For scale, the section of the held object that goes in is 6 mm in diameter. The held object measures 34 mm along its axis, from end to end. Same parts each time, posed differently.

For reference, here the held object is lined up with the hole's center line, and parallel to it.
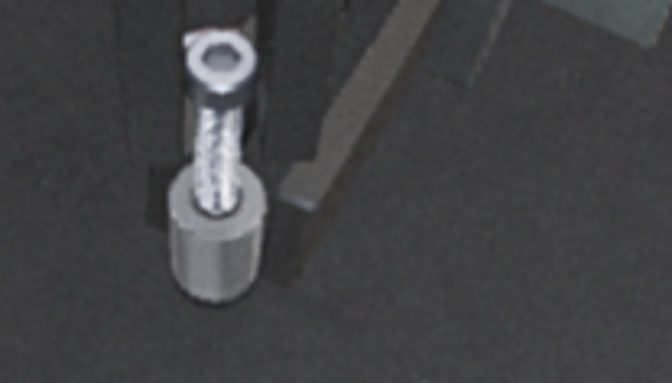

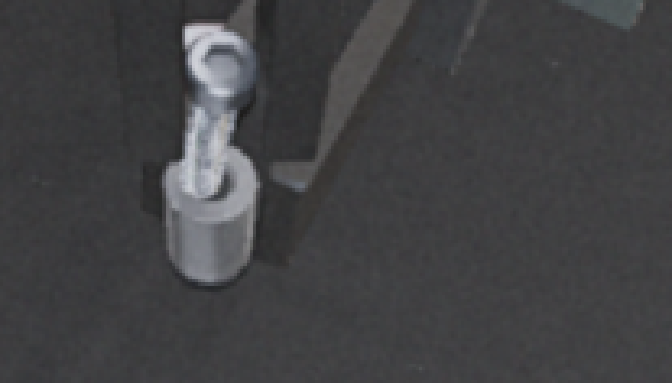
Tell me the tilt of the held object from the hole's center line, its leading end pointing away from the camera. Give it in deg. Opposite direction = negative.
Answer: 5
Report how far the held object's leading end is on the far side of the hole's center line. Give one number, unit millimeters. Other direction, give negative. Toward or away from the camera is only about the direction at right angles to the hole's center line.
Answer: -1.9
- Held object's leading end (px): [200, 180]
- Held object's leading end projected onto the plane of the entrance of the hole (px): [200, 190]
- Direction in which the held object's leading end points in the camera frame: [-0.09, 0.36, 0.93]
